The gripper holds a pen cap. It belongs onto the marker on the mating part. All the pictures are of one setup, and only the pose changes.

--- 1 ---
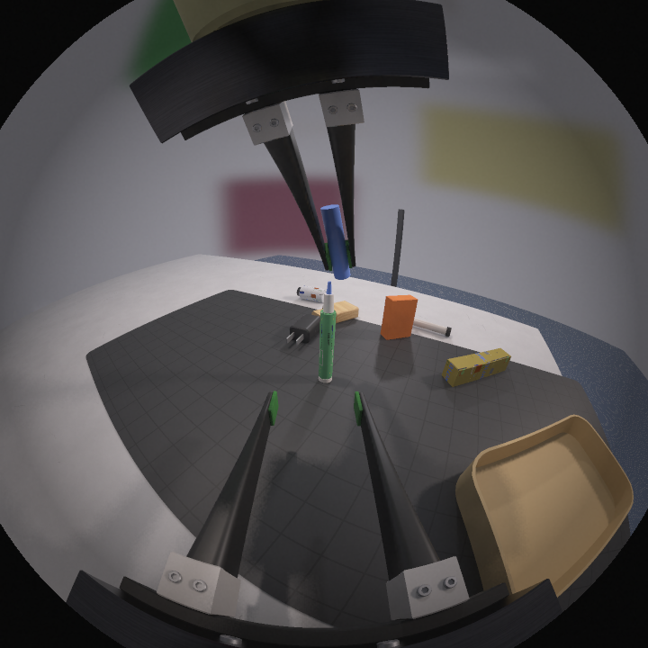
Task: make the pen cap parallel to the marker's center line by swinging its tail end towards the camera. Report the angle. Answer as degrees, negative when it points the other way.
-15
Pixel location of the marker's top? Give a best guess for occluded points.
(329, 281)
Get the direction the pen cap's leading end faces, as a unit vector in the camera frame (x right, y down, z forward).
[0.20, 0.74, 0.64]

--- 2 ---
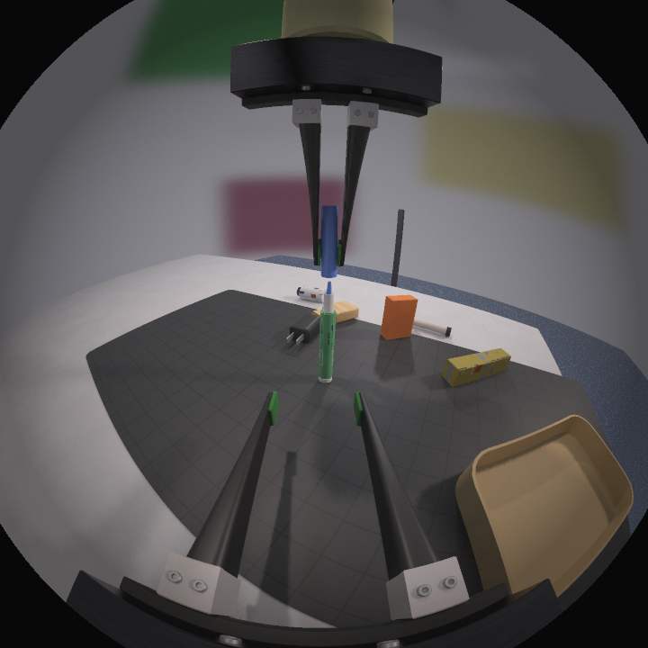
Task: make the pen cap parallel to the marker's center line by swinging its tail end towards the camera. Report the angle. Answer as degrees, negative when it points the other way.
-1
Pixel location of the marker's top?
(329, 281)
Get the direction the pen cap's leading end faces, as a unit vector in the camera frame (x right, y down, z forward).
[0.00, 0.88, 0.47]

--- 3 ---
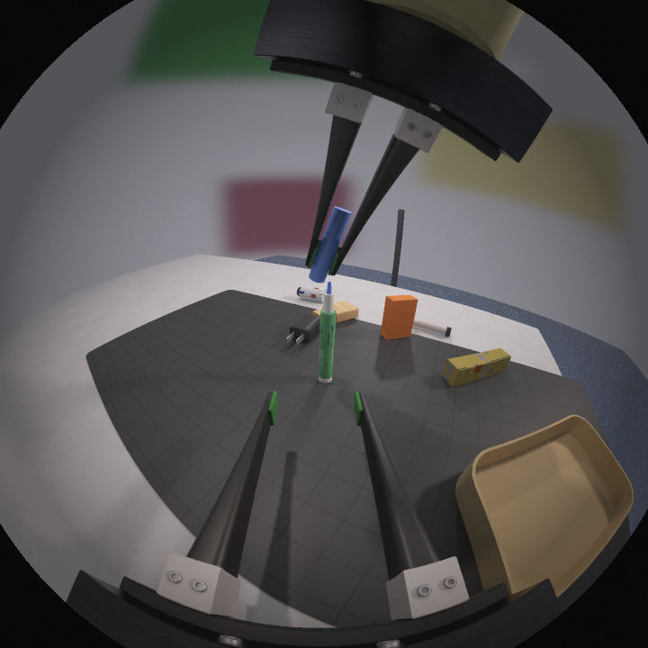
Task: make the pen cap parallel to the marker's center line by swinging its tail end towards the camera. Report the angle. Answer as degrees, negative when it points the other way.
-10
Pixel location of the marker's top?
(329, 281)
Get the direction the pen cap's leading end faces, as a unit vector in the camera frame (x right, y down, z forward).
[-0.32, 0.76, 0.57]

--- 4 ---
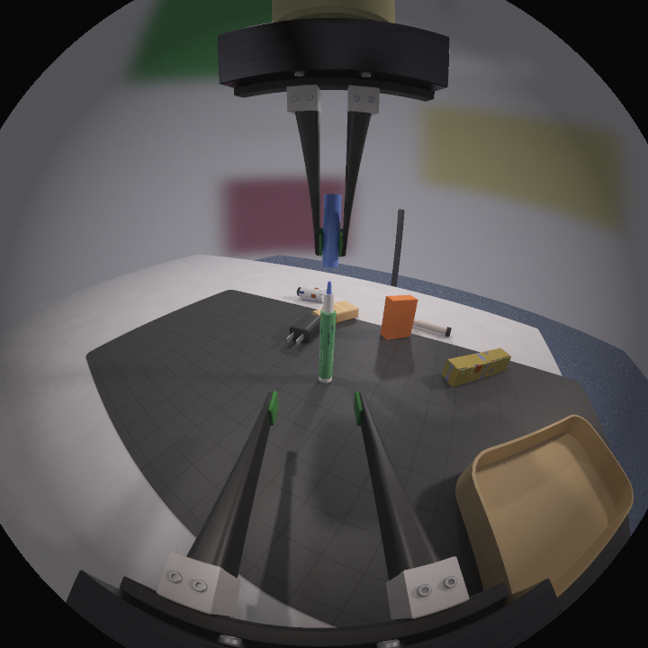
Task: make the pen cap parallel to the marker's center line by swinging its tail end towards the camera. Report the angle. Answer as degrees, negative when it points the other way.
0
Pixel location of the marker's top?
(329, 281)
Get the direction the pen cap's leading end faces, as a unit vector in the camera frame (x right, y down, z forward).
[-0.02, 0.89, 0.45]

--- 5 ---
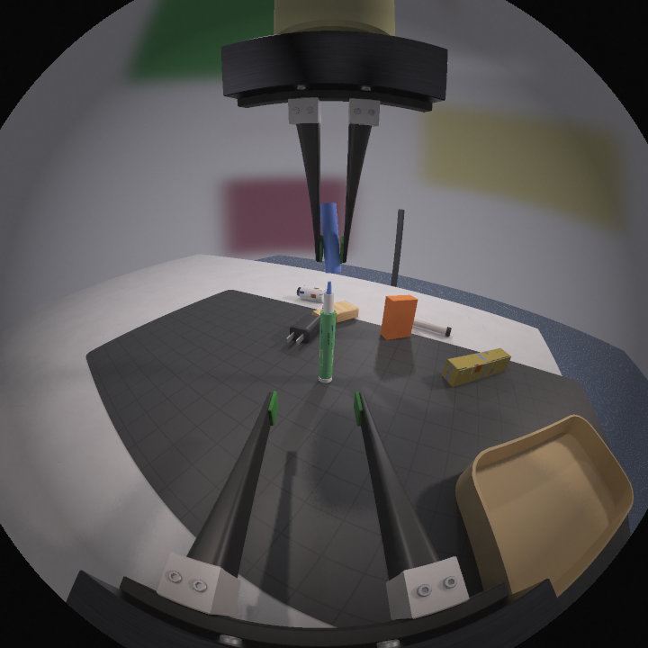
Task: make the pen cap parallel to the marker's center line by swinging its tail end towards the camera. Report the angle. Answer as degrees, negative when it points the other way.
7
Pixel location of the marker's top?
(329, 281)
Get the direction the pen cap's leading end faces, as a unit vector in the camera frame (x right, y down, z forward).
[0.08, 0.94, 0.33]

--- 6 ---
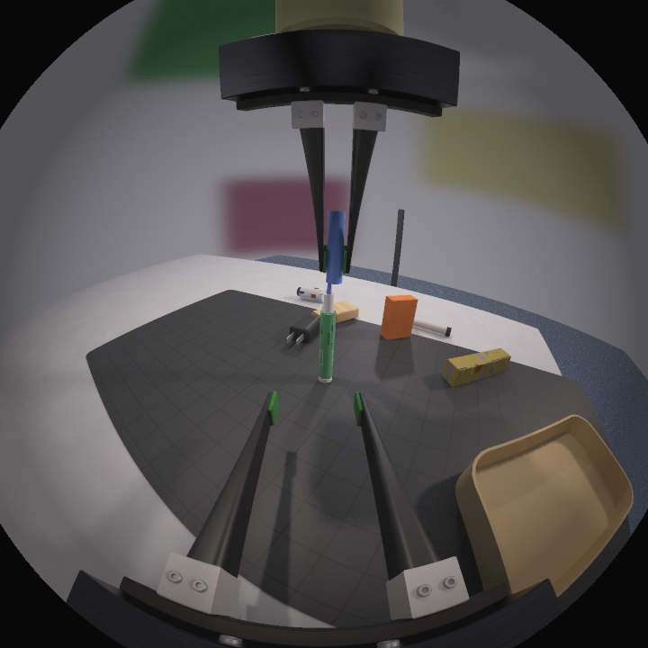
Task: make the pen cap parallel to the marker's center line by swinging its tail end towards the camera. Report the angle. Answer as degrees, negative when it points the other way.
0
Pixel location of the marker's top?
(329, 281)
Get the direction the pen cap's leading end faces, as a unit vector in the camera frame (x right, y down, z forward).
[-0.02, 0.89, 0.45]

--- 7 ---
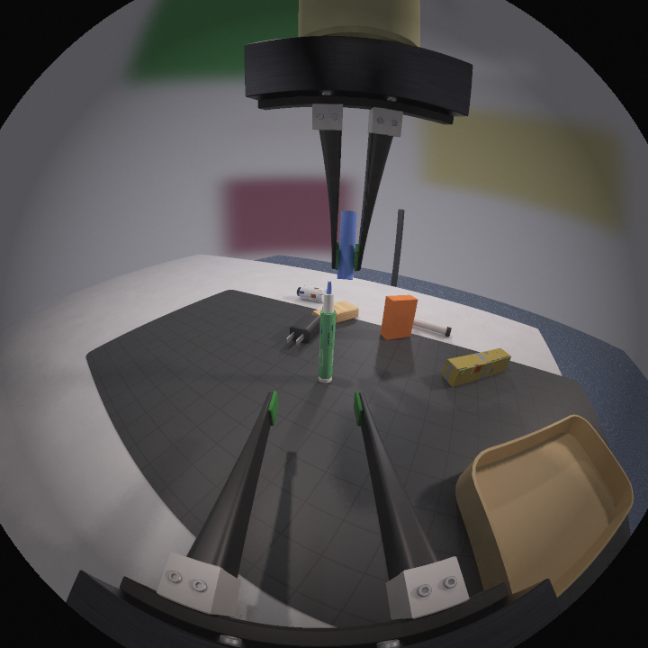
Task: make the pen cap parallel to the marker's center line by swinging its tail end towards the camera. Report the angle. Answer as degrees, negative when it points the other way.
15
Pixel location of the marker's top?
(329, 281)
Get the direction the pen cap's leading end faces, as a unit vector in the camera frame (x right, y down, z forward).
[-0.07, 0.98, 0.21]

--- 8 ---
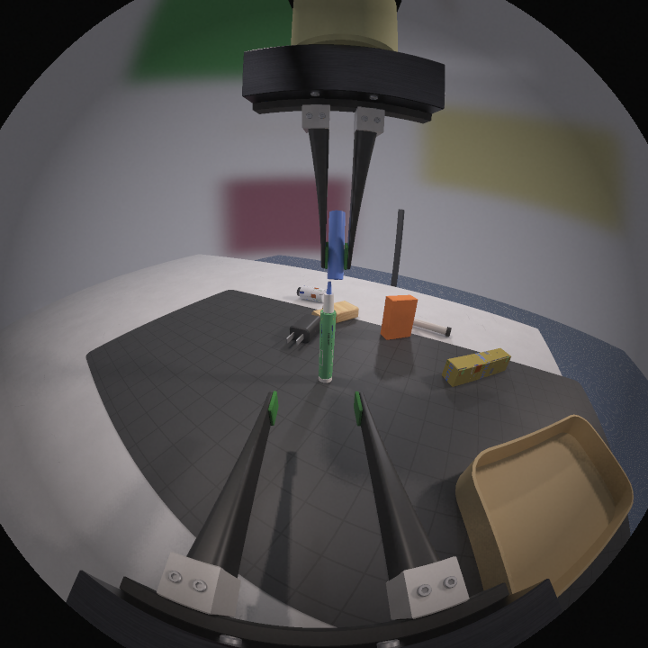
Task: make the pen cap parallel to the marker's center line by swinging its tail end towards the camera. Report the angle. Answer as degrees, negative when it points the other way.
18
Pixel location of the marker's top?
(329, 281)
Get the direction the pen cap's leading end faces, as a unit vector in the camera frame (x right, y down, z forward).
[-0.03, 0.99, 0.15]
